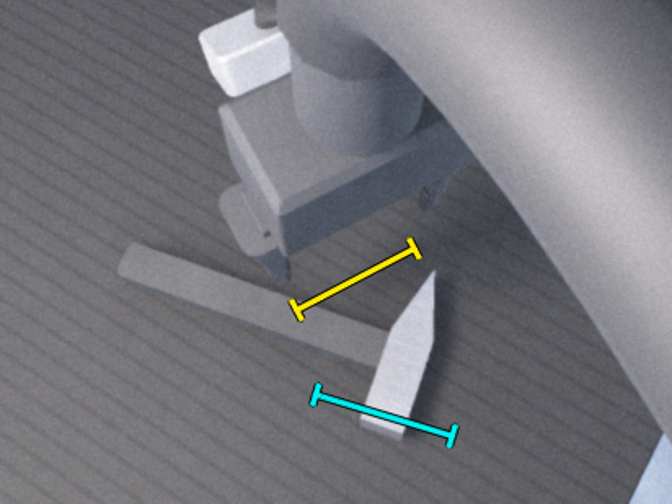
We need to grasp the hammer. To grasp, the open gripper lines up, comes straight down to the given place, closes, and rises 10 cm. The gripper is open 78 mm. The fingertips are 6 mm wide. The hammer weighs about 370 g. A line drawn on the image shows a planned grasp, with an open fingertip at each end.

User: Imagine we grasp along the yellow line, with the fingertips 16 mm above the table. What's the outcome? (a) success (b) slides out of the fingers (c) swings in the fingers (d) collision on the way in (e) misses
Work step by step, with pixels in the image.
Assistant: Open fingertips: [296, 310] and [414, 248]
Way in: a finger hits the hammer at [292, 306].
Answer: d
